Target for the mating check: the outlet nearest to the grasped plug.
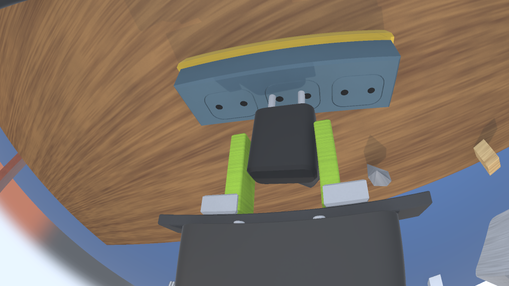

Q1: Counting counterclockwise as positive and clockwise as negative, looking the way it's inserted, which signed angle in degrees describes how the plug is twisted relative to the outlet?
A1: 4°
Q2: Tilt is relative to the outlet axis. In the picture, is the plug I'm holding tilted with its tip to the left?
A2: No
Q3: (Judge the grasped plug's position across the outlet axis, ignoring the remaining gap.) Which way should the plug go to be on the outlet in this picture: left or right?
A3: right
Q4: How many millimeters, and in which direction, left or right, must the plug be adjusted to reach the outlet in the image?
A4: 4 mm, right
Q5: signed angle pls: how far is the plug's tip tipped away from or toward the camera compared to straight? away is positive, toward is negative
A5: -2°
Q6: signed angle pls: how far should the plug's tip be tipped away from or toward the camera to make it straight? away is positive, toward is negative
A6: +2°
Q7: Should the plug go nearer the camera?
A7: No
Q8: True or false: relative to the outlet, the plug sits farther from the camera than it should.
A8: False
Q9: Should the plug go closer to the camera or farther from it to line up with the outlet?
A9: Farther
